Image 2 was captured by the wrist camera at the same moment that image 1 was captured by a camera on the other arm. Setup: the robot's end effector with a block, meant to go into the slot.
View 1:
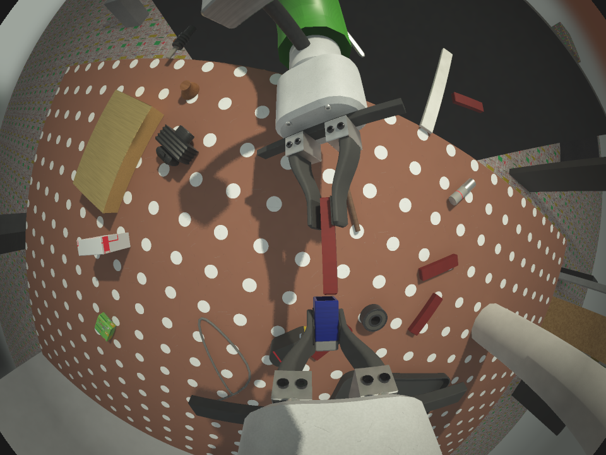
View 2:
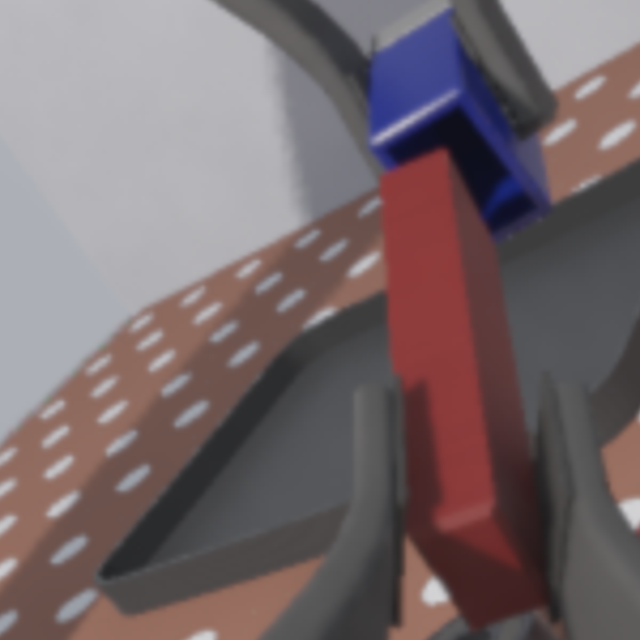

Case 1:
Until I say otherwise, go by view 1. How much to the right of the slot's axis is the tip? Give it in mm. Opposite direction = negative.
4
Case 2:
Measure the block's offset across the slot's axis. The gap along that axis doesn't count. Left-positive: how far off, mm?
-4 mm
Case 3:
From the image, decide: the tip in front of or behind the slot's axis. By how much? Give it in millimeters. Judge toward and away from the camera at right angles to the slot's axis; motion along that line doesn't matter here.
behind, 1 mm
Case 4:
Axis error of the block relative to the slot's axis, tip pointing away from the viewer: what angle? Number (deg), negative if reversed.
-3
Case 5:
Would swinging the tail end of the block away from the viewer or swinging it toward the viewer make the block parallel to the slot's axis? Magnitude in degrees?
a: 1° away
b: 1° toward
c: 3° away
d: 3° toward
d
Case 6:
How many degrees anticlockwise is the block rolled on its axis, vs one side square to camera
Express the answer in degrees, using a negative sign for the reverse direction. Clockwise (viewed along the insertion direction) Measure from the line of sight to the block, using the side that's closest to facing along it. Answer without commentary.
-3
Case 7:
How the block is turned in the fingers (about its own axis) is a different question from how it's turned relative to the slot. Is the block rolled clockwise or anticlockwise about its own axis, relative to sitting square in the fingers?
anticlockwise
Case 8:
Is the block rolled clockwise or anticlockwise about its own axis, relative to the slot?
clockwise
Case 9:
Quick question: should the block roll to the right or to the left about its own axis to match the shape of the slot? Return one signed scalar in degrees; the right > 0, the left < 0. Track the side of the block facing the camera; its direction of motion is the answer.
10
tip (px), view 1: [331, 293]
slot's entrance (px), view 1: [325, 298]
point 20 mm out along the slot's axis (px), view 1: [324, 268]
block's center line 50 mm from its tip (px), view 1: [328, 219]
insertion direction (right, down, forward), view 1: [0.02, 0.99, -0.16]
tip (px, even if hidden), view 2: [437, 207]
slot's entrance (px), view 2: [462, 179]
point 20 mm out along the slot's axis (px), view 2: [470, 263]
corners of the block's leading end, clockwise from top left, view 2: [388, 174], [440, 153], [484, 238], [434, 258]
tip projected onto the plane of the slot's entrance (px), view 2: [436, 195]
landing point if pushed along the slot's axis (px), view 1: [331, 298]
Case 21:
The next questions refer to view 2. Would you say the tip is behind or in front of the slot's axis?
behind
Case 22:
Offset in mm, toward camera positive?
-2 mm
